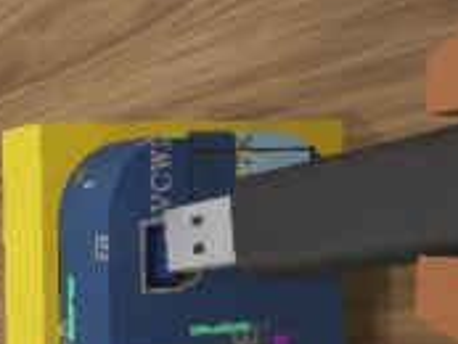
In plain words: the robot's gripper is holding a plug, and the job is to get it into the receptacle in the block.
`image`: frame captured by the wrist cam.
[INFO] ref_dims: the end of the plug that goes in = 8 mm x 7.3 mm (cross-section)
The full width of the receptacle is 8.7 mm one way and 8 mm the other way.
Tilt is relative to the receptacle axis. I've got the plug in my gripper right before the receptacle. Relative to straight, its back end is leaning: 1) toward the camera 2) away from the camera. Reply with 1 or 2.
2
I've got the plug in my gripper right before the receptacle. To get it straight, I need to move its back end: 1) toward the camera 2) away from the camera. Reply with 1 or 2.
1
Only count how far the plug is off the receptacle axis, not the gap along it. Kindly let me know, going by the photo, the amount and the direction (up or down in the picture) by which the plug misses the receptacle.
Up, 2 mm
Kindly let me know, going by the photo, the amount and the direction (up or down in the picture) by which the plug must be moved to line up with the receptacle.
Down, 2 mm
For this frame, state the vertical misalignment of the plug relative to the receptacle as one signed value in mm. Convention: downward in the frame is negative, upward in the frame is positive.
+2 mm
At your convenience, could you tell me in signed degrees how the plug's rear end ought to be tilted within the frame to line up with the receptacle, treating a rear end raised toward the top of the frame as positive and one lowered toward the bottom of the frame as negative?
-10°
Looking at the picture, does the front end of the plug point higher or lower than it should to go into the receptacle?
lower
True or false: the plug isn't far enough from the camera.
False
